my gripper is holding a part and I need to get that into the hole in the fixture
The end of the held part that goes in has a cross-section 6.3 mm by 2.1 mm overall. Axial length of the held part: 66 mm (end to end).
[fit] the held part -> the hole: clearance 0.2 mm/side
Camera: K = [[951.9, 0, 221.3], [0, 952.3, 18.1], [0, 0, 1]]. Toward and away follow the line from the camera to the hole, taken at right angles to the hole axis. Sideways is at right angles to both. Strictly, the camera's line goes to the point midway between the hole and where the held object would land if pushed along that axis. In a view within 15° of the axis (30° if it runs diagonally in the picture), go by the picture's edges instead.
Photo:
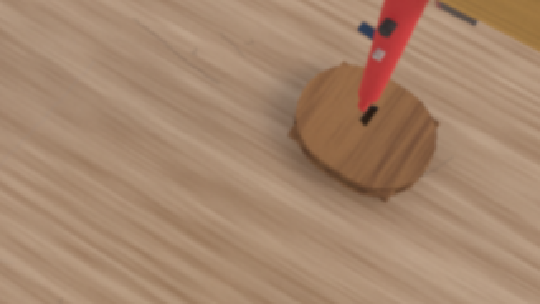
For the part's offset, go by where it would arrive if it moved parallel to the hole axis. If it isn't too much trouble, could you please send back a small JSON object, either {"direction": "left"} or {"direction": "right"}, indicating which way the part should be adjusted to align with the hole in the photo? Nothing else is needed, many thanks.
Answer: {"direction": "right"}
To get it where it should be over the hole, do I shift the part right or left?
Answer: right
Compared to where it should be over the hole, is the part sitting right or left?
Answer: left
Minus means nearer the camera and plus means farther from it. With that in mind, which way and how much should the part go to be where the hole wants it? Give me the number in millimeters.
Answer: +7 mm
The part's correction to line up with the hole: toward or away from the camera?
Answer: Away
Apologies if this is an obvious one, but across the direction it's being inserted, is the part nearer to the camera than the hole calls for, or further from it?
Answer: nearer
